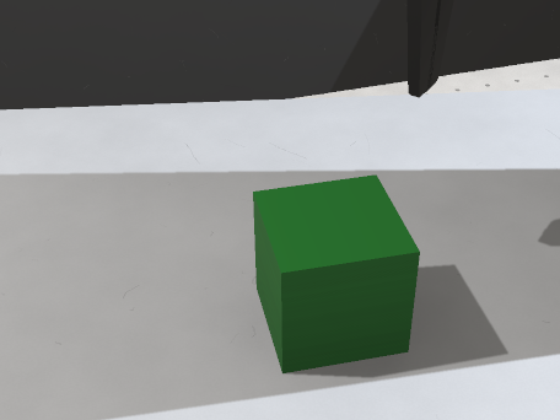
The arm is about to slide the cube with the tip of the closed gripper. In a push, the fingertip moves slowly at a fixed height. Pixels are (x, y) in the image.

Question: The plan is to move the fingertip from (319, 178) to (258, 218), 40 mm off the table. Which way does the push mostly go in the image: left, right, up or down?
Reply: left

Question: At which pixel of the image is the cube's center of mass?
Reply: (330, 271)

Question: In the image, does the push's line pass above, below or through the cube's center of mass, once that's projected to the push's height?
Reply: Above it

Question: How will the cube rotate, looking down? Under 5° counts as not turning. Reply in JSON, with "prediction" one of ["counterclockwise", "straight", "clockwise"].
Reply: {"prediction": "counterclockwise"}
